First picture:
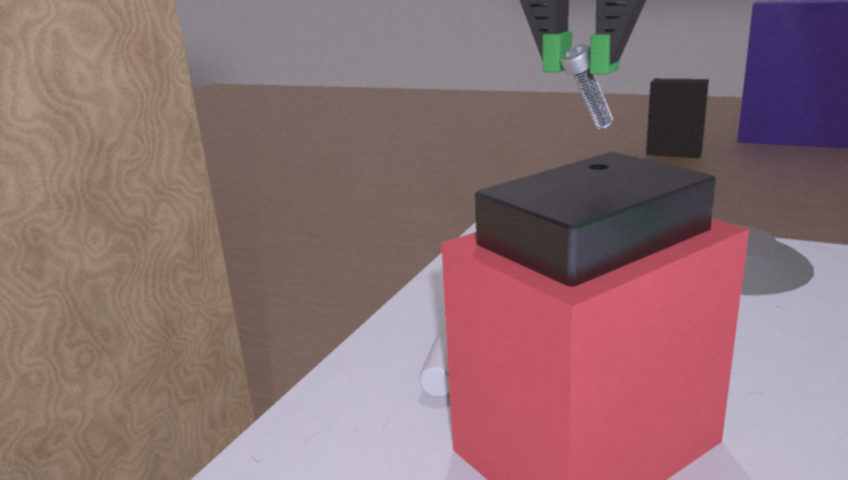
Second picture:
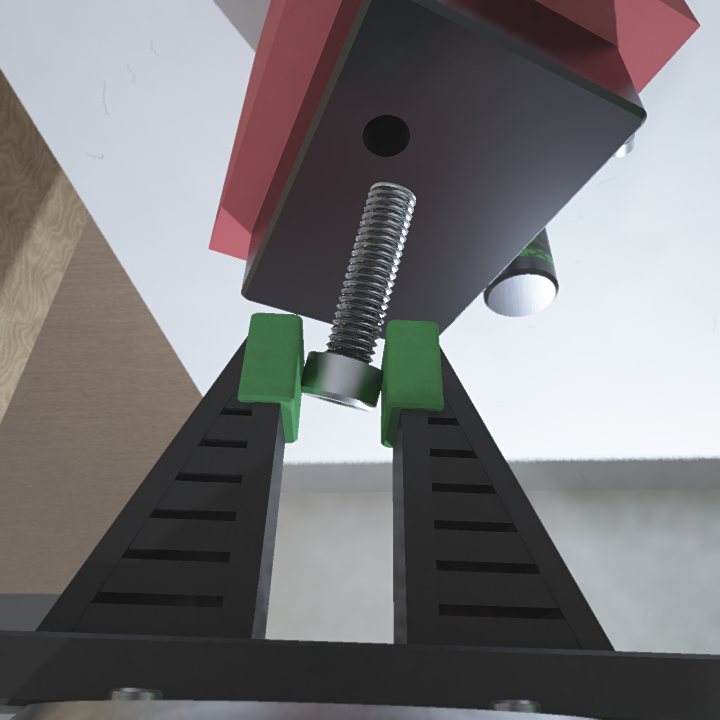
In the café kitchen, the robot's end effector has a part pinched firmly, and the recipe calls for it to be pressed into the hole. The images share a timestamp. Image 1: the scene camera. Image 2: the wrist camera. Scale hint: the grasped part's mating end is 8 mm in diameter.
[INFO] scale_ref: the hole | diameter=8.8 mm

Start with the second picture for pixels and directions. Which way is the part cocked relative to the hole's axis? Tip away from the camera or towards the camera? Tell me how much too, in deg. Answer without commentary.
towards, 25°
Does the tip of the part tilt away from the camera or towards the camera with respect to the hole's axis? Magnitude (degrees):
towards, 25°
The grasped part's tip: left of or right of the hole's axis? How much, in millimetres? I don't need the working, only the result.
right, 1.1 mm
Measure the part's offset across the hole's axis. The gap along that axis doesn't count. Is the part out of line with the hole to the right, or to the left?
right
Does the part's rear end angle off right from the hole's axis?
no
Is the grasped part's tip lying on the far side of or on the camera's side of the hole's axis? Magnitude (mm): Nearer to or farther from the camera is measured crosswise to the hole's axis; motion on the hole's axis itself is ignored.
camera's side, 2.2 mm
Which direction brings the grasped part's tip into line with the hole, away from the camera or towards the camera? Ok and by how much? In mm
away, 2.2 mm
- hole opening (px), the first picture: (598, 167)
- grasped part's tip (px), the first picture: (604, 123)
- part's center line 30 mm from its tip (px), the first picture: (578, 63)
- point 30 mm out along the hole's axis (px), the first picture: (601, 96)
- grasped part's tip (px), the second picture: (393, 193)
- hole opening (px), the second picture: (386, 136)
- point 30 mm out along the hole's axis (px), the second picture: (386, 253)
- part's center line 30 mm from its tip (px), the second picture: (345, 369)
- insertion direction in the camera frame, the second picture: [0.02, -0.83, 0.56]
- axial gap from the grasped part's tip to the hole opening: 18.5 mm
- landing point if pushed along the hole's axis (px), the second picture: (392, 125)
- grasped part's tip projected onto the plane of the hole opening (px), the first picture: (602, 165)
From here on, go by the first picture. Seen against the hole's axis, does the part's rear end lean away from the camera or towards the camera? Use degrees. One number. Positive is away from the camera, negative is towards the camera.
-20
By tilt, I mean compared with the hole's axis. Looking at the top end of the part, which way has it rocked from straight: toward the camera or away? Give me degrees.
Toward the camera, 20°
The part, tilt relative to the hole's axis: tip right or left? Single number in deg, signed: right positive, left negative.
+21
